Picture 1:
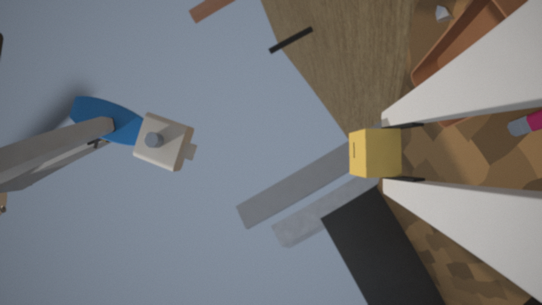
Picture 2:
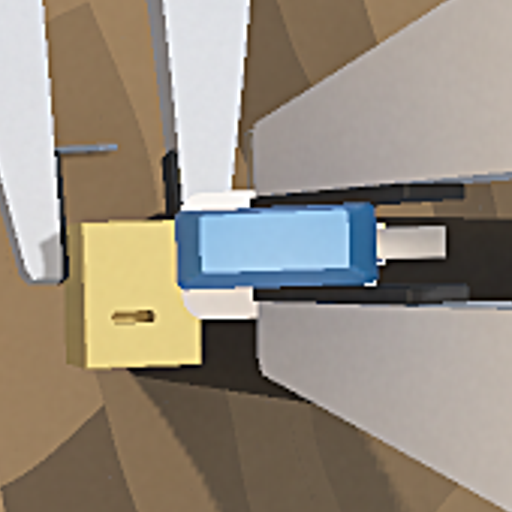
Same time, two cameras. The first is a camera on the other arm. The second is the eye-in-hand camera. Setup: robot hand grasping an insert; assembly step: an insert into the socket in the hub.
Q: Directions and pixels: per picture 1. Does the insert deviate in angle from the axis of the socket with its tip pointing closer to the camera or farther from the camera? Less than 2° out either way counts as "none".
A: none

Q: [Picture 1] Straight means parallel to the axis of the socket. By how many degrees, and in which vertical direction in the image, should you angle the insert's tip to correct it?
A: 20° up

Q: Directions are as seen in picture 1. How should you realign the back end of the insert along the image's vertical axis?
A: Tilt it down

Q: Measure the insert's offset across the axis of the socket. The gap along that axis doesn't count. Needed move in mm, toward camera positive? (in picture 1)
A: -8.6 mm

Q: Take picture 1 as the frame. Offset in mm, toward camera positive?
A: 8.6 mm
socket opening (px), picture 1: [354, 150]
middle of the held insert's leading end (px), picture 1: [194, 153]
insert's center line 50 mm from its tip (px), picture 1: [99, 117]
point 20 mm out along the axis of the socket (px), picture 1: [310, 150]
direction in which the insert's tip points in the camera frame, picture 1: [0.94, 0.33, 0.01]
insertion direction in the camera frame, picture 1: [1.00, -0.02, 0.00]
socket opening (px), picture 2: [133, 317]
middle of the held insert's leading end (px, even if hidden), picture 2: [278, 257]
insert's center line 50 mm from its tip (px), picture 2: [276, 247]
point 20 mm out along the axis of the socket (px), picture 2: [167, 320]
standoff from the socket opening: 68.9 mm
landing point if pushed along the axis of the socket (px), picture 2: [133, 263]
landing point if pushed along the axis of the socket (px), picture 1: [359, 149]

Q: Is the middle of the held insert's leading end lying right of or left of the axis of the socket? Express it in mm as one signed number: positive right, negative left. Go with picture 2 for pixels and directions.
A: -0.1
